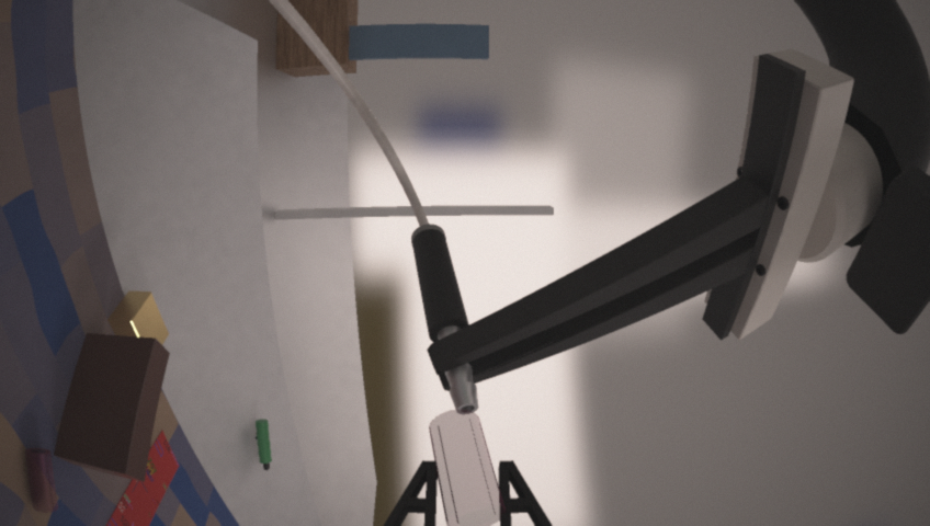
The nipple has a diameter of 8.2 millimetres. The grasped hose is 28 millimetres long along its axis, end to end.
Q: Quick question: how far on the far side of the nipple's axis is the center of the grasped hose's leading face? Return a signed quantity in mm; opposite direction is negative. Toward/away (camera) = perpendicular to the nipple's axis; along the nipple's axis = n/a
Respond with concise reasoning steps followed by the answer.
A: Leading end at (454, 424), nipple at (467, 409)
Gap along the axis ≈ 7.5 mm
Pushed straight on, it lands at (449, 400)
Its miss has a component of 12.2 px closer to the camera
Scale that way ≈ 1.73 px/mm
Offset = 12.2 / 1.73 = 7.1 mm
Answer: -7.1

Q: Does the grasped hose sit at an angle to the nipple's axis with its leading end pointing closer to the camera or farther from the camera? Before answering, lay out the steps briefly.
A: Leading end at (454, 424)
20 mm back along its center line: (469, 490)
If it were straight, that would be at (470, 495)
The difference has a component of 4.2 px closer to the camera
At about 1.24 px/mm, that's 4.2 / 1.24 = 3.4 mm
Its back end leans asin(3.4 / 20) = 10° that way, so its leading end points farther from the camera
Answer: farther
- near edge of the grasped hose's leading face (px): (450, 409)
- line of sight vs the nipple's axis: 62°
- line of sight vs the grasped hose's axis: 54°
